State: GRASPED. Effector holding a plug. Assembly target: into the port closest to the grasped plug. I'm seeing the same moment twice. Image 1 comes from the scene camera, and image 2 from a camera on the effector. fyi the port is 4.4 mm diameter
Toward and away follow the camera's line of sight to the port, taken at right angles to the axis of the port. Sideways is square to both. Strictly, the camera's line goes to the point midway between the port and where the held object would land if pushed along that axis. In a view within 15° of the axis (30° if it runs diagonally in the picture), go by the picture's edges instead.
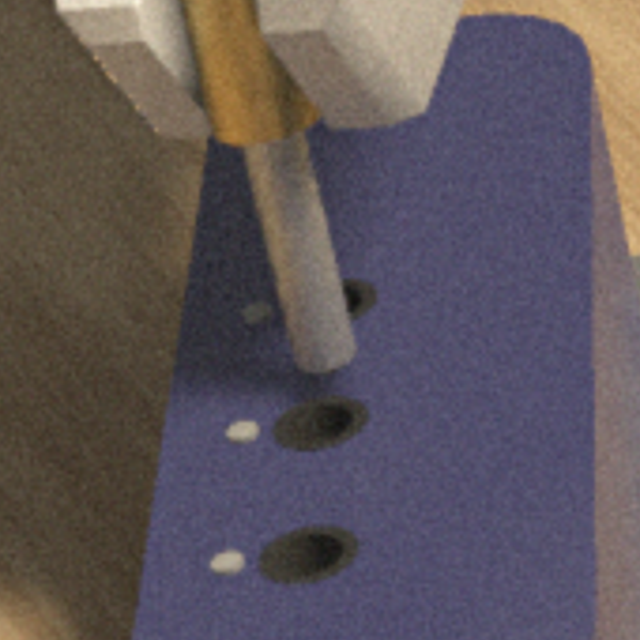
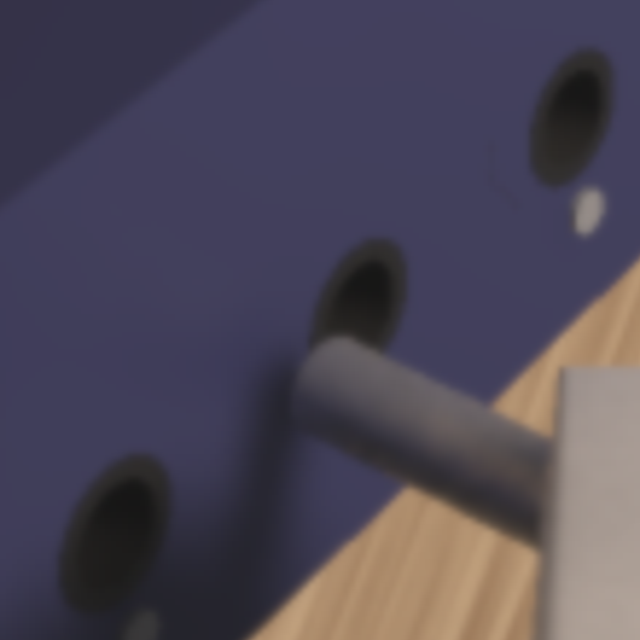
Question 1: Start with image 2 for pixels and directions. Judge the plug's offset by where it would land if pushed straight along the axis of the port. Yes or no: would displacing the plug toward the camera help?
No
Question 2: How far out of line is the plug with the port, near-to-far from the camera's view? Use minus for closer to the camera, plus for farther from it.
-3.5 mm
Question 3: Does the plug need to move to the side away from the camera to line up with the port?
Yes
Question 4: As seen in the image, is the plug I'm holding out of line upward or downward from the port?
downward
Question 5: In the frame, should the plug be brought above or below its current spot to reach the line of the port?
Above
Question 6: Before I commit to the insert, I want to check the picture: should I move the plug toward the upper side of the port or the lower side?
Move it toward the upper side in the picture.
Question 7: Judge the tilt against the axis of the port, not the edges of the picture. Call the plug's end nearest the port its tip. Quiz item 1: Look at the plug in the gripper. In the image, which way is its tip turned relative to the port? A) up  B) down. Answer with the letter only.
A
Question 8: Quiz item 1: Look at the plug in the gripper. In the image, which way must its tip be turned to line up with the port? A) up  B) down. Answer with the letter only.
B
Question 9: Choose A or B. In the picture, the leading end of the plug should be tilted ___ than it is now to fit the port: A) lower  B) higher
A
